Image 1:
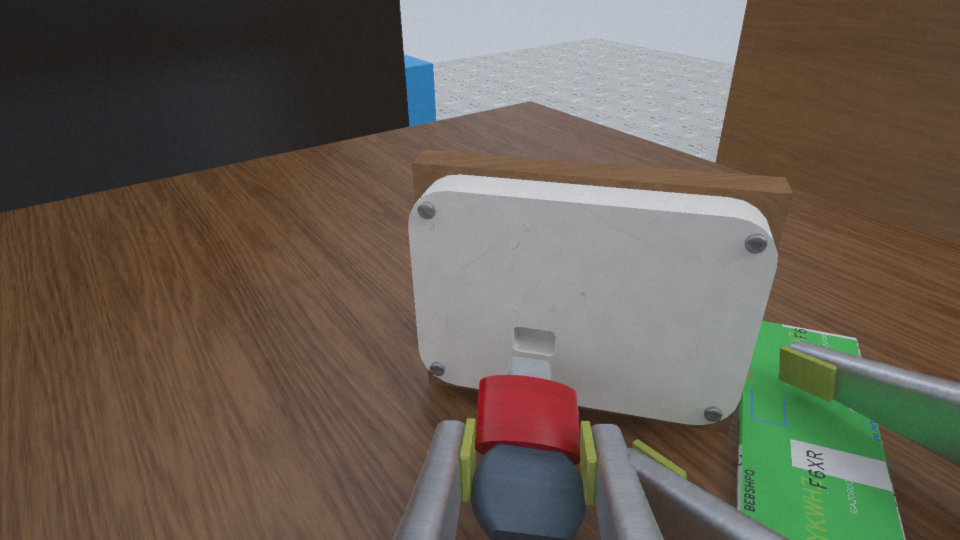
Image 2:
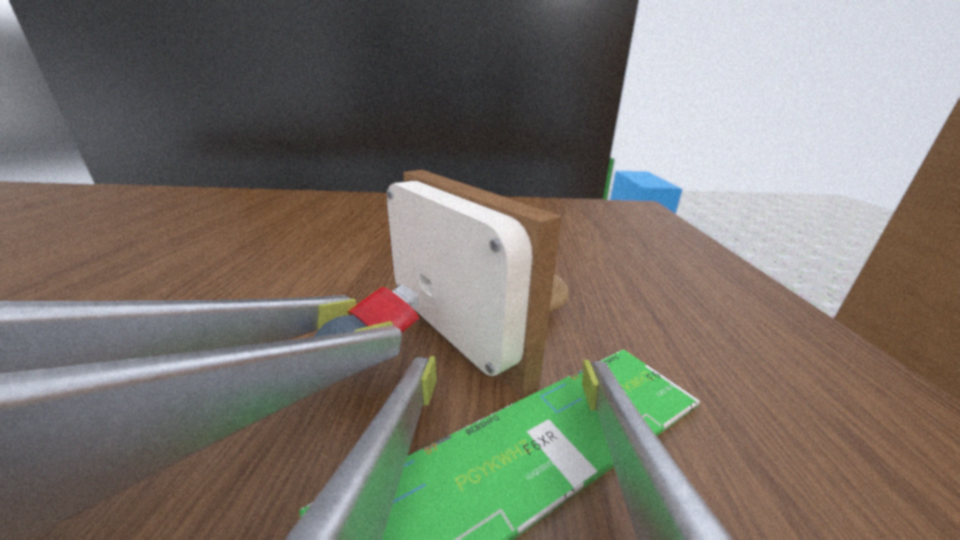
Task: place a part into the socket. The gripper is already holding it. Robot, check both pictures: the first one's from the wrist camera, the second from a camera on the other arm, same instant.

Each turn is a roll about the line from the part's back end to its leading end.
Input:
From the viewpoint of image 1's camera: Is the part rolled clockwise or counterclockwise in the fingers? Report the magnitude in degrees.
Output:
13° clockwise
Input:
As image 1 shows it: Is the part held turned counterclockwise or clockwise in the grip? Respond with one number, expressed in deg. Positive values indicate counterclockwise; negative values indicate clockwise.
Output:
-13
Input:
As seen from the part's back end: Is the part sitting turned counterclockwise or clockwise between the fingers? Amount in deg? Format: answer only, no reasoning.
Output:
13° clockwise
